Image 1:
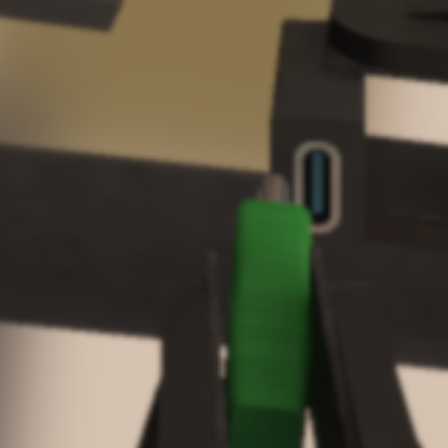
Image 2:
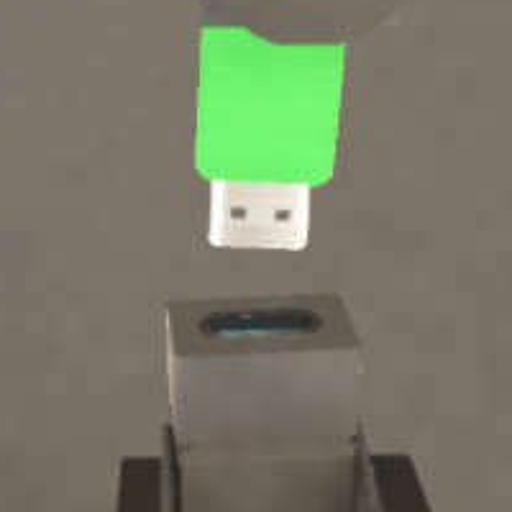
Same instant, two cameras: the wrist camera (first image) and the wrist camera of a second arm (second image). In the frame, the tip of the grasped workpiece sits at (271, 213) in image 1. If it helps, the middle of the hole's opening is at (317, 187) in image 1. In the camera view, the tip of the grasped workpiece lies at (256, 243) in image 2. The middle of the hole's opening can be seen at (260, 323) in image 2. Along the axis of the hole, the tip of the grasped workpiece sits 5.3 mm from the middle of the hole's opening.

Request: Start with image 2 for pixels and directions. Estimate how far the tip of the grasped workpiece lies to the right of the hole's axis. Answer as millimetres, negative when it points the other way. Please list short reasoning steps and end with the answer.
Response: Tip at (256, 243), hole at (260, 323)
Gap along the axis ≈ 5.3 mm
Pushed straight in, it lands at (257, 299)
Its miss has a component of 3.4 px left
Scale that way ≈ 11.97 px/mm
Offset = 3.4 / 11.97 = 0.3 mm
=> -0.3
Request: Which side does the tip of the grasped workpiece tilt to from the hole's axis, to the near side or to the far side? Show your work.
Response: Tip at (256, 243)
10 mm back along its center line: (264, 133)
If it were straight, that would be at (256, 132)
The difference has a component of 1.4 px to the near side
At about 4.43 px/mm, that's 1.4 / 4.43 = 0.3 mm
Its rear end leans asin(0.3 / 10) = 2° that way, so its tip points to the far side
=> far side
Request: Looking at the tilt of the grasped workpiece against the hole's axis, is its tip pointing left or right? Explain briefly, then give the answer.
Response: Tip at (256, 243)
10 mm back along its center line: (264, 133)
If it were straight, that would be at (256, 132)
The difference has a component of 8.0 px right
At about 12.34 px/mm, that's 8.0 / 12.34 = 0.6 mm
Its rear end leans asin(0.6 / 10) = 3° that way, so its tip points left
=> left
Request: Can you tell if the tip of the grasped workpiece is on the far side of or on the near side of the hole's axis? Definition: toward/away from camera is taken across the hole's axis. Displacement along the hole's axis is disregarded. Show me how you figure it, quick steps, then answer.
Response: Image 2: tip at (256, 243), hole at (260, 323)
Image 1: tip at (271, 213), hole at (317, 187)
Let g be the gap along the axis, d the offset away from image 2's camera, and s the offset to the right in image 2
s ≈ -0.3 mm
In image 2 it looks 6.7 mm out along the axis: 0.87 g + 0.5 d = 6.7
In image 1 it looks -4.1 mm across the axis (right is positive): -0.99 d + 0.1 s = -4.1
Solving: g = 5.3 mm, d = 4.1 mm
=> far side
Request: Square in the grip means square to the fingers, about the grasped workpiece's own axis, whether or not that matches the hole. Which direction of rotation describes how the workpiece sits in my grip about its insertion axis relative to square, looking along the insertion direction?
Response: Clockwise
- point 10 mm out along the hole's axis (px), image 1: (314, 247)
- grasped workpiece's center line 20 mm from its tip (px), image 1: (267, 341)
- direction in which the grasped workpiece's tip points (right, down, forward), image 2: [-0.03, 0.94, 0.35]
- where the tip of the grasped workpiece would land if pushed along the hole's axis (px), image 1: (274, 182)
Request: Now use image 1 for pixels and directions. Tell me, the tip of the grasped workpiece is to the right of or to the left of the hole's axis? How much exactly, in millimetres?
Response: 4.1 mm left
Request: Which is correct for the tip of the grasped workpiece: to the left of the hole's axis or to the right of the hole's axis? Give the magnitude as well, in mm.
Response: 4.1 mm left
